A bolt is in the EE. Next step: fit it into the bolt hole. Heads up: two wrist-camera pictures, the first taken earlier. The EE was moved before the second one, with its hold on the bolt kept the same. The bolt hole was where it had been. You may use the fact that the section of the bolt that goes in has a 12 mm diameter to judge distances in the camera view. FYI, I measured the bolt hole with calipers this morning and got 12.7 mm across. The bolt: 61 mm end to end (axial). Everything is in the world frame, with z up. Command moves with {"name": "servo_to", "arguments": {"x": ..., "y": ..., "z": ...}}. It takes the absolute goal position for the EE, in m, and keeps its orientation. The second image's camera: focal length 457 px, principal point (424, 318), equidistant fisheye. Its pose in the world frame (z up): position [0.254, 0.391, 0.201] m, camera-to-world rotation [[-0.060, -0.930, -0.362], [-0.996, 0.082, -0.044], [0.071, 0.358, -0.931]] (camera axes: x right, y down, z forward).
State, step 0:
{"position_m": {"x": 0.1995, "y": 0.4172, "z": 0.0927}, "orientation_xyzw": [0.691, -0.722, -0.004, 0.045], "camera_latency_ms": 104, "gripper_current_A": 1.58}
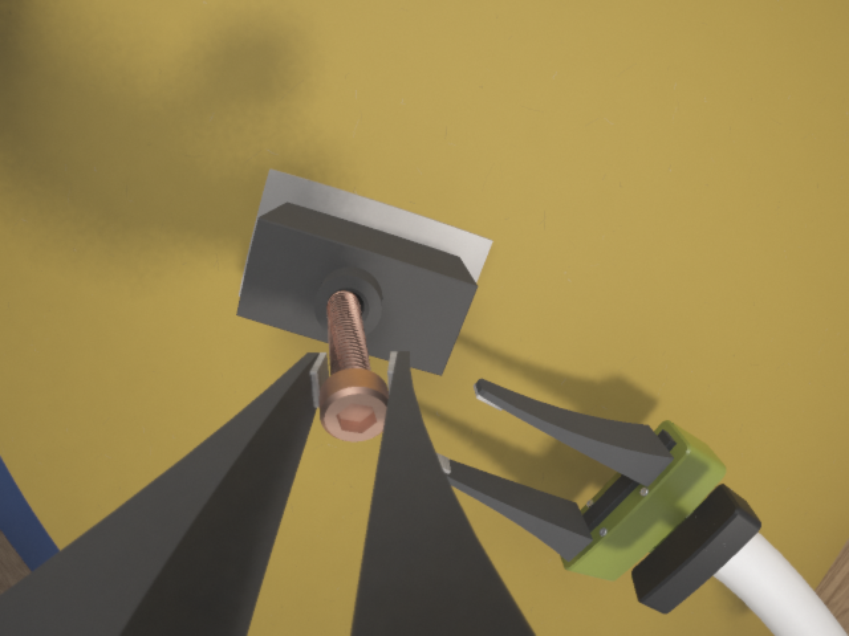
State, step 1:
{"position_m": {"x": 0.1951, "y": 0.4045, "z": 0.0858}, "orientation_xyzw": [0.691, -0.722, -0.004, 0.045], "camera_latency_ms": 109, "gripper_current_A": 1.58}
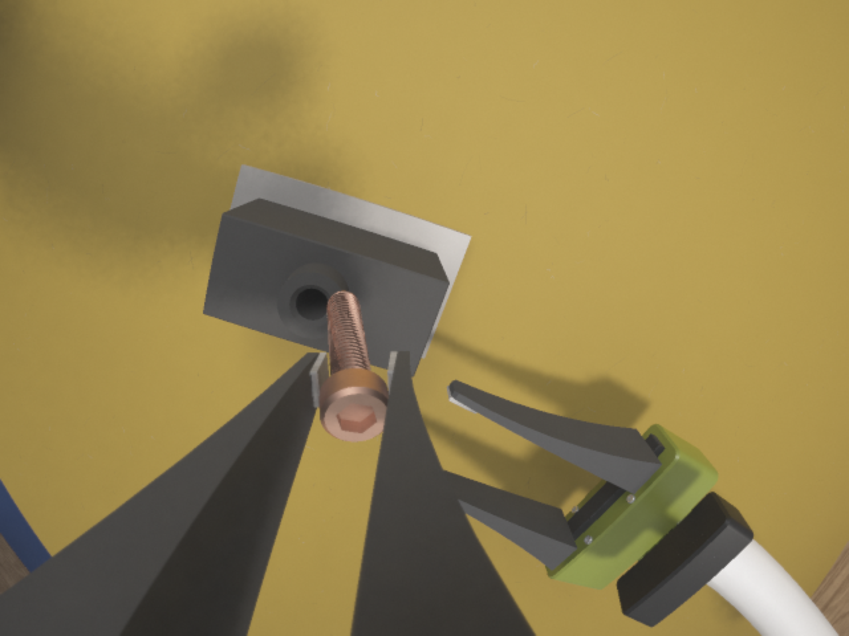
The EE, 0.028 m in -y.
{"name": "servo_to", "arguments": {"x": 0.1951, "y": 0.3765, "z": 0.0858}}
